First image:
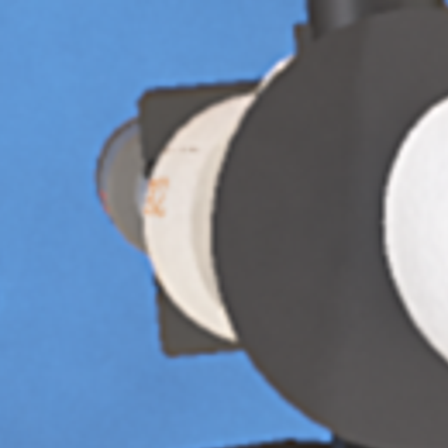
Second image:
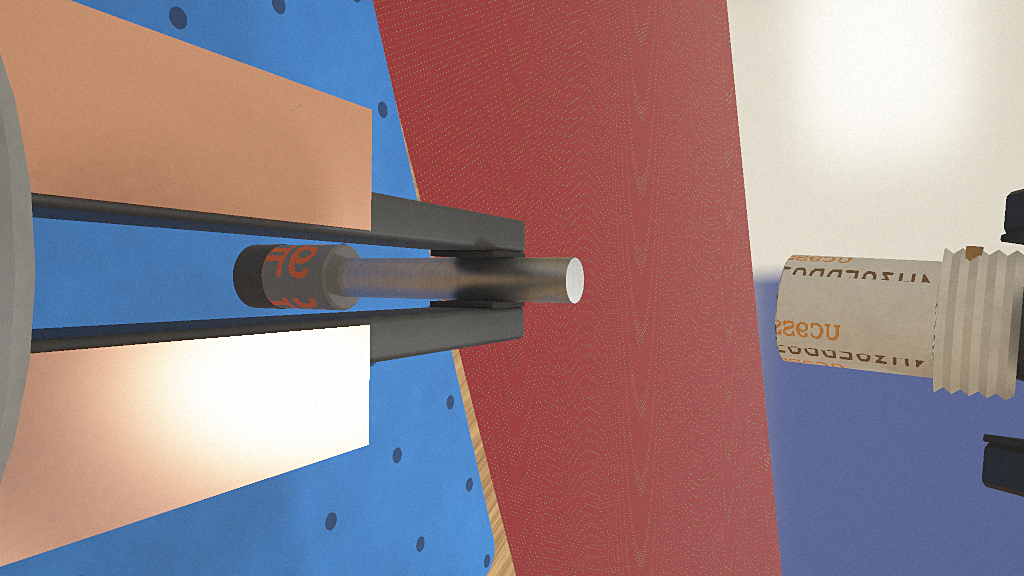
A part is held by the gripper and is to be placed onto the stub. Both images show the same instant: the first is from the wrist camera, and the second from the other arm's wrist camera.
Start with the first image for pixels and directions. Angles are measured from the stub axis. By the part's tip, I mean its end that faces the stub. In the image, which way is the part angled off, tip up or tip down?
Tip down

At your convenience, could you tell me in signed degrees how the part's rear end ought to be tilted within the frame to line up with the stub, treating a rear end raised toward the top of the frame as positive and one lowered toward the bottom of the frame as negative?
-3°

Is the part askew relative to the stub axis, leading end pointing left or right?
Left

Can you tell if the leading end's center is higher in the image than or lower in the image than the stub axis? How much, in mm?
Higher, 4.2 mm

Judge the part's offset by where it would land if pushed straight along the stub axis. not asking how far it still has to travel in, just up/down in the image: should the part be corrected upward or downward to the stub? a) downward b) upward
a

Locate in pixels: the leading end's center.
x=268, y=219

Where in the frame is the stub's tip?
x=219, y=233

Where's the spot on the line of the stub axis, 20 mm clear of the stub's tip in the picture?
x=239, y=253

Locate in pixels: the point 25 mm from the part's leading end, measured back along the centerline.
x=335, y=224

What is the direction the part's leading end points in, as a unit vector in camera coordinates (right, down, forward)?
[-0.24, -0.06, 0.97]

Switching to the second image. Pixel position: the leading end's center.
x=789, y=307

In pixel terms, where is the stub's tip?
x=575, y=280

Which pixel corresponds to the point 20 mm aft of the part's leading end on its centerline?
x=918, y=318

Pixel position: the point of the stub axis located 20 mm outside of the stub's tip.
x=675, y=281

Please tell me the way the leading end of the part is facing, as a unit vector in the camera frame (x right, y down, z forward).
[-0.84, -0.07, 0.53]

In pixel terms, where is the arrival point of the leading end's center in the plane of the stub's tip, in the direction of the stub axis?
x=573, y=302

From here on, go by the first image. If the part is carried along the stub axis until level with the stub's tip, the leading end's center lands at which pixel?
x=223, y=185
